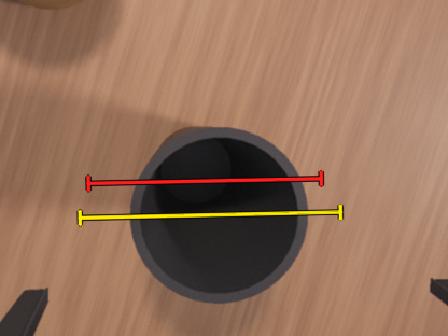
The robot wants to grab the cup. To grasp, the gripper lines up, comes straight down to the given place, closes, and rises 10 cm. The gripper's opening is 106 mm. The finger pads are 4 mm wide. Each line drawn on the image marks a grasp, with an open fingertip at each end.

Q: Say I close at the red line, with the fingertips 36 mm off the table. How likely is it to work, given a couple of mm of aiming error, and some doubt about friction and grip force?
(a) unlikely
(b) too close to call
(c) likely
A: c
